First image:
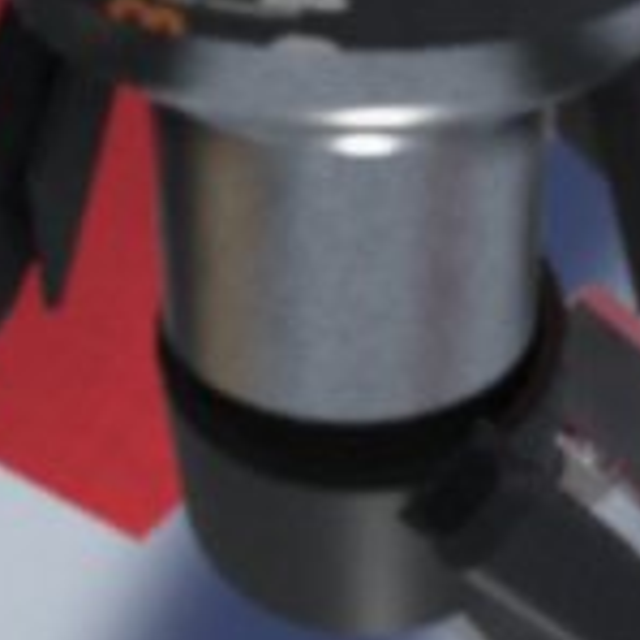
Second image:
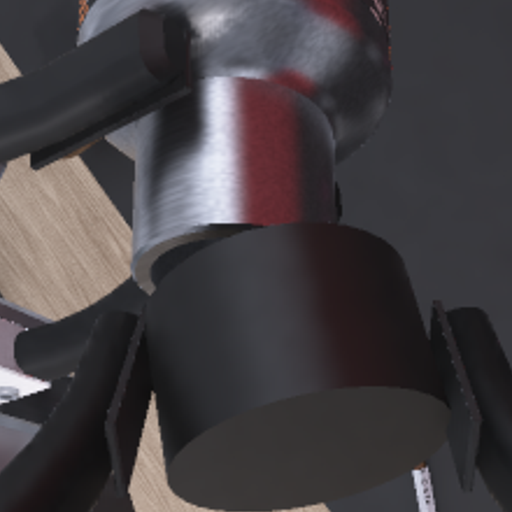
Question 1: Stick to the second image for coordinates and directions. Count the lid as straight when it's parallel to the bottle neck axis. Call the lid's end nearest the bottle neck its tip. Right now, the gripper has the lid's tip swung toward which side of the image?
Left
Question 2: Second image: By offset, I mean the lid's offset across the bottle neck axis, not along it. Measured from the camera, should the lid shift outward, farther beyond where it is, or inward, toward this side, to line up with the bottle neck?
Outward
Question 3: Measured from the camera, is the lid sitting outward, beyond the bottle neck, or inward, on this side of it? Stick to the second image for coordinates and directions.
Inward
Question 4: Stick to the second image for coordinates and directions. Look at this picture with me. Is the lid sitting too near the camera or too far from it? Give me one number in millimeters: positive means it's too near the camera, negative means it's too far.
+5 mm
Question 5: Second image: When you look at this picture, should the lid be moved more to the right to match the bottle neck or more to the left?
left
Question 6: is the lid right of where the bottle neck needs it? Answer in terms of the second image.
yes
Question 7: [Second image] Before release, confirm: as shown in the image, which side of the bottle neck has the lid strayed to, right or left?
Right
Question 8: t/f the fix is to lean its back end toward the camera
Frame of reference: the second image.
false
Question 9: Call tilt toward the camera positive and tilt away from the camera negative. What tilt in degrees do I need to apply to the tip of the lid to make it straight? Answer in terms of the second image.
+9.5°
